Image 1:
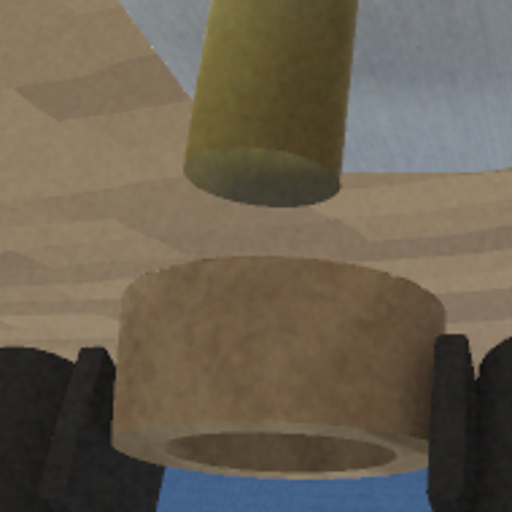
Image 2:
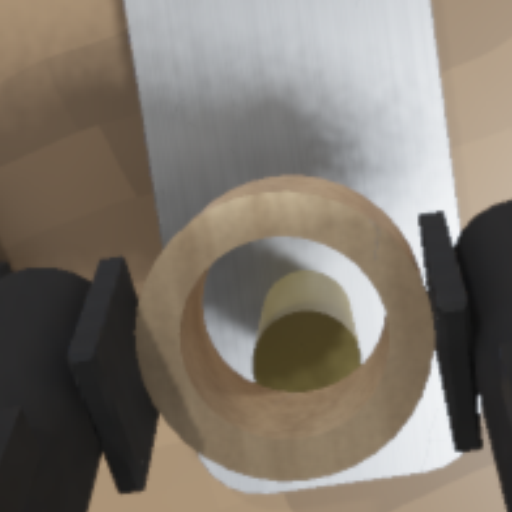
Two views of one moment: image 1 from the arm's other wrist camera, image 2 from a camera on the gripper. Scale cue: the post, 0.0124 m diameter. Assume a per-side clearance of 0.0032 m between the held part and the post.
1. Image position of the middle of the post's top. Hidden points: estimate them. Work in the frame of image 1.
[261, 179]

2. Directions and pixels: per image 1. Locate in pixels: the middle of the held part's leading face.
[283, 310]

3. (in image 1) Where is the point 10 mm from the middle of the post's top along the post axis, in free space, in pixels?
[247, 304]

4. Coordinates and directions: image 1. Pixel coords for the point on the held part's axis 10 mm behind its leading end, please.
[280, 430]

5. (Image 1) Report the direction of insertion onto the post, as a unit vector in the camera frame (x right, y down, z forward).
[0.03, -0.92, 0.39]

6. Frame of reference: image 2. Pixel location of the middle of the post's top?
[307, 364]

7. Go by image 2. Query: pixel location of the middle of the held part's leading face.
[293, 304]

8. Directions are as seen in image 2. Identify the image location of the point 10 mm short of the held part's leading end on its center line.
[285, 333]

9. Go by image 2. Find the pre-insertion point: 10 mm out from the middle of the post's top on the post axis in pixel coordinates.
[307, 393]

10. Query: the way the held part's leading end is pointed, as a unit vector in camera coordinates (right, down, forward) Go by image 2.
[0.06, -0.12, 0.99]

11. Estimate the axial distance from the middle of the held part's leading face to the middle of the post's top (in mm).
8

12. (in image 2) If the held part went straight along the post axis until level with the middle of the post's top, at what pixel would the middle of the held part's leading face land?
[294, 288]

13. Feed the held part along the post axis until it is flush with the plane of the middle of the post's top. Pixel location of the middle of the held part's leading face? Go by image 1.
[292, 218]

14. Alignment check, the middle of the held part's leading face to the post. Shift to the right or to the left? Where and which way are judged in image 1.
Left

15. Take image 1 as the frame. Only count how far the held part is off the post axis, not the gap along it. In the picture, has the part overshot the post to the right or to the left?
It has overshot to the right.

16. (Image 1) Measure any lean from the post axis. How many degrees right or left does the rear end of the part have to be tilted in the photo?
3° left.

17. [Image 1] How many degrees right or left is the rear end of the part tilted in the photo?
3° right.

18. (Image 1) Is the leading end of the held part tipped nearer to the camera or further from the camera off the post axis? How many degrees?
3 degrees further

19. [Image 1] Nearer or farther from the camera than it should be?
farther

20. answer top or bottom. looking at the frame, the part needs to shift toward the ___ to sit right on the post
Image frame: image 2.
bottom

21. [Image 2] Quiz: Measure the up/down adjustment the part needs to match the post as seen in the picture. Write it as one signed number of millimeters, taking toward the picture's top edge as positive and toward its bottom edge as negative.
-9 mm
